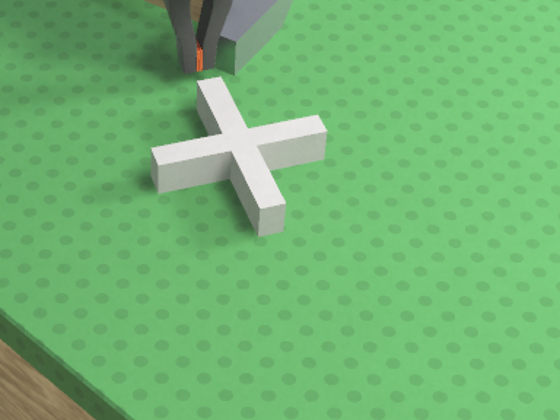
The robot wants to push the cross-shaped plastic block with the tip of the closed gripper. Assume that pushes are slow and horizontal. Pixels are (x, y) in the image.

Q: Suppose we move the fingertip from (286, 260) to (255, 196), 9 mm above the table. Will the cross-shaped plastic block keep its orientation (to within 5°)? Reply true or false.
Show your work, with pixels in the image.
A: In the image, it goes mostly up.
The center of mass is at (238, 153). Projected to the push's height, it's at (238, 158).
The push's line passes through the center of mass.
Pushing up, through the center of mass, slides it with almost no turn.
Answer: true
